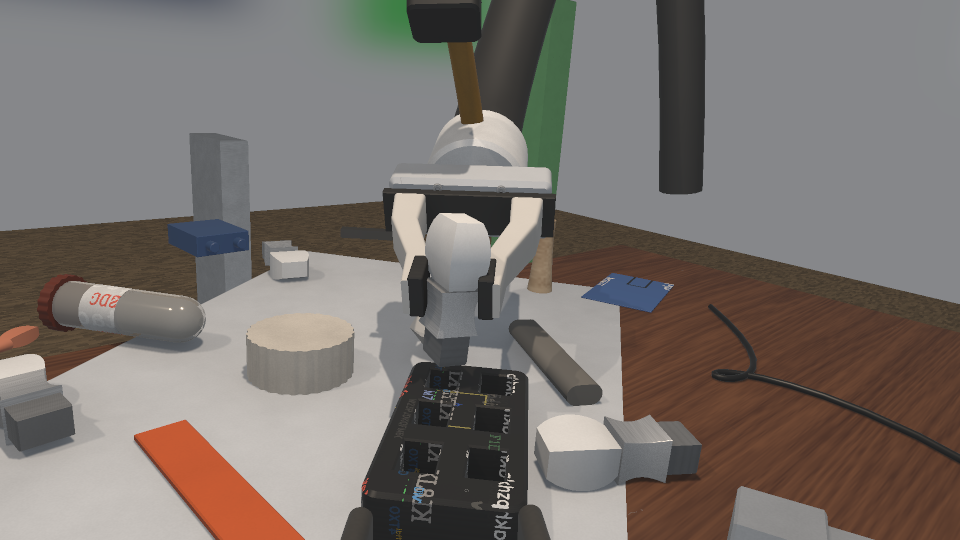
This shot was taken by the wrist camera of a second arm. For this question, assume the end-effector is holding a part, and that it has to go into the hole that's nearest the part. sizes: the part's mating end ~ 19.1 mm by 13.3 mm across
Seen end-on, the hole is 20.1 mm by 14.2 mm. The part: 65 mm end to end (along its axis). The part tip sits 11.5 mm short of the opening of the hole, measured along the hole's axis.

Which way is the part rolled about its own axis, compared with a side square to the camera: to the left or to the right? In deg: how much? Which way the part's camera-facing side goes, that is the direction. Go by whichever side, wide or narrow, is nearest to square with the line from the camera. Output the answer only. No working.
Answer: 27° right
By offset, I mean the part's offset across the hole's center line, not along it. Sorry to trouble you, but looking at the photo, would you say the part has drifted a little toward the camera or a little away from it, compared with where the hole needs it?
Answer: toward
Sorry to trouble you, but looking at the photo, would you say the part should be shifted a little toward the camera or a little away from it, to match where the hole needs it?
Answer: away
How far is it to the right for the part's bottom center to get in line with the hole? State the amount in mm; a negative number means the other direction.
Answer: -0.1
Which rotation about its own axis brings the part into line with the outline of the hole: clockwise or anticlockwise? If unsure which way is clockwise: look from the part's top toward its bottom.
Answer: Clockwise
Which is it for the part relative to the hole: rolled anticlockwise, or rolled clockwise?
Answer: Anticlockwise
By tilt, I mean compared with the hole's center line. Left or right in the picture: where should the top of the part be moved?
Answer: Left
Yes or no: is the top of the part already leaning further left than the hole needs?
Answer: no
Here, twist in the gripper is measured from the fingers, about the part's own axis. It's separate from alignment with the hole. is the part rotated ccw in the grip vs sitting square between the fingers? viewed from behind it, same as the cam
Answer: yes
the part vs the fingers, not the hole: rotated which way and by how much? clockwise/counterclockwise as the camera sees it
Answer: counterclockwise, 32°
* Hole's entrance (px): (442, 378)
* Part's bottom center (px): (444, 357)
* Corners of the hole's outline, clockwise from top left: (430, 367), (460, 370), (455, 389), (423, 386)
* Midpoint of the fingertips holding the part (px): (450, 299)
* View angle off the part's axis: 66°
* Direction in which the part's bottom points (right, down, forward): [-0.13, 0.95, 0.27]
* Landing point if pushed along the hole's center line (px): (442, 380)
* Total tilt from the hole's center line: 3°
